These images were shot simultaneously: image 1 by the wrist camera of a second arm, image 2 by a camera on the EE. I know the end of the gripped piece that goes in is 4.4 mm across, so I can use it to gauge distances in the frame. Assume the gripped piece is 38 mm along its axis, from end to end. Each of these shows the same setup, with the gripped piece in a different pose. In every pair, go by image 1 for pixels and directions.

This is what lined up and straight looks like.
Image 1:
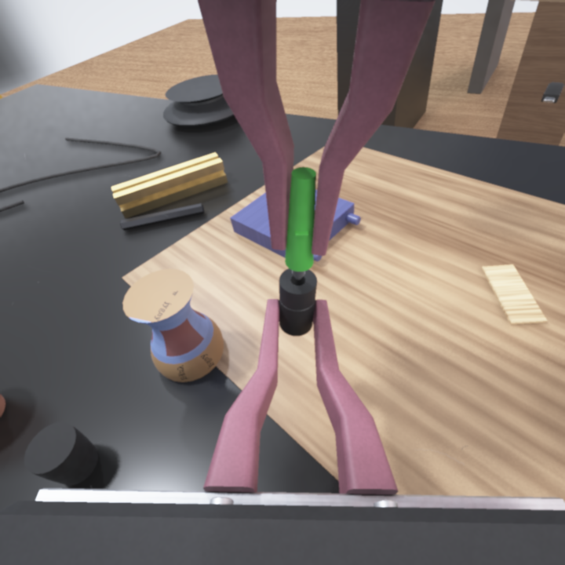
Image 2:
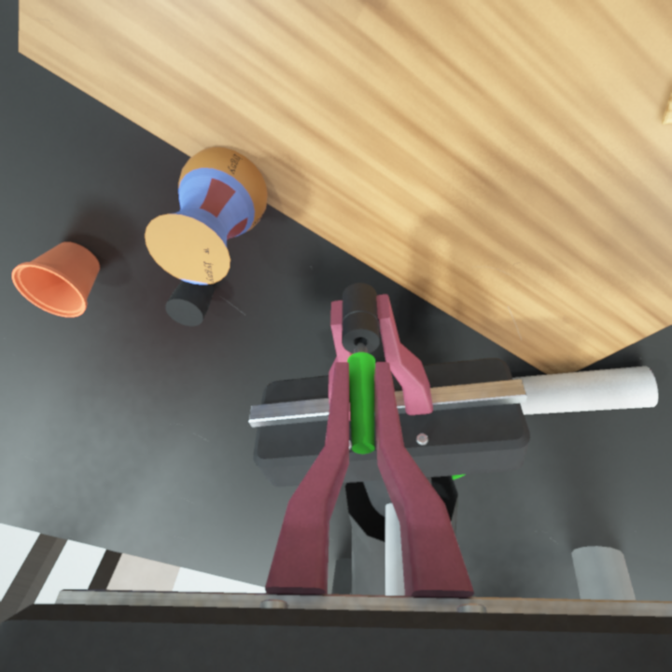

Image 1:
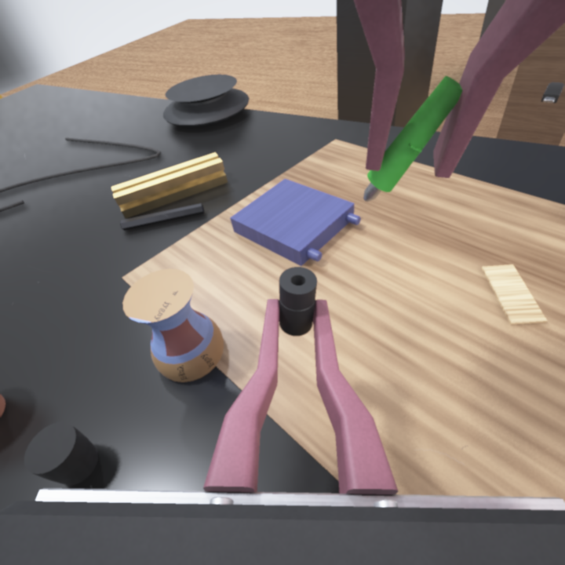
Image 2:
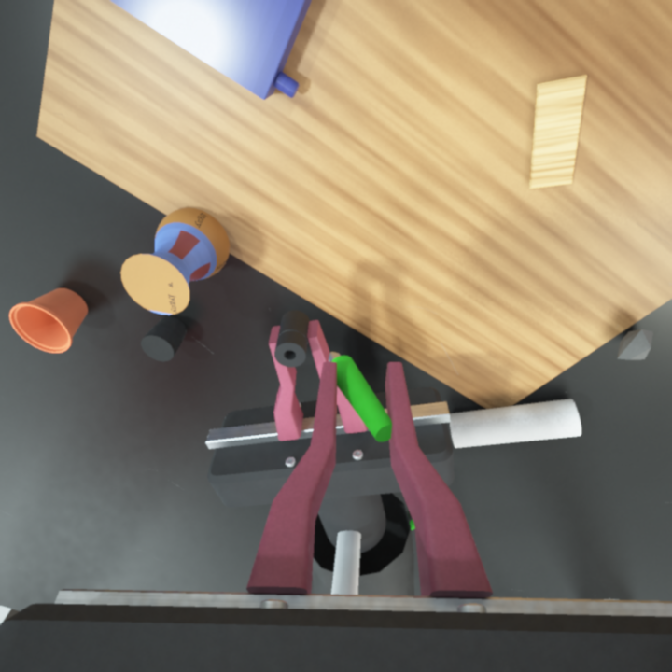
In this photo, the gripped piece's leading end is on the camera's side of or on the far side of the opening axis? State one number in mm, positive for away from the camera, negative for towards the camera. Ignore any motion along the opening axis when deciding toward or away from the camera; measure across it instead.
18

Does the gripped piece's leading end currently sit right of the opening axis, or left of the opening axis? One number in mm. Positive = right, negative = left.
18
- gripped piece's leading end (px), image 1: (365, 199)
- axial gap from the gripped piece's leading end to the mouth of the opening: 22 mm

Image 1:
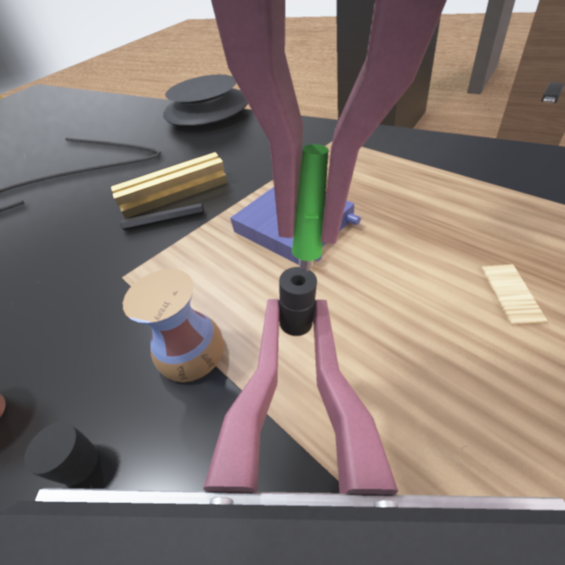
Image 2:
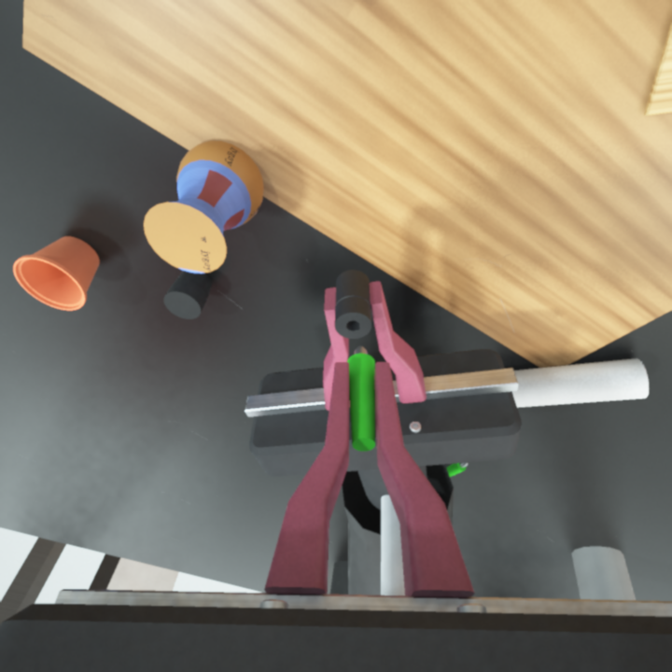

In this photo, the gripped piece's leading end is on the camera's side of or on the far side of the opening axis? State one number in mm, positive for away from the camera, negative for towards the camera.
-3

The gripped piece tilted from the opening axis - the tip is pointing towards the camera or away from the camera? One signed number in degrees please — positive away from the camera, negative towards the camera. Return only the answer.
-4

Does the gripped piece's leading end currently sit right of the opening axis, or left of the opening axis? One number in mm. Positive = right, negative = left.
2
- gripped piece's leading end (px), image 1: (305, 269)
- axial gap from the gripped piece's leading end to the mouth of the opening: 8 mm
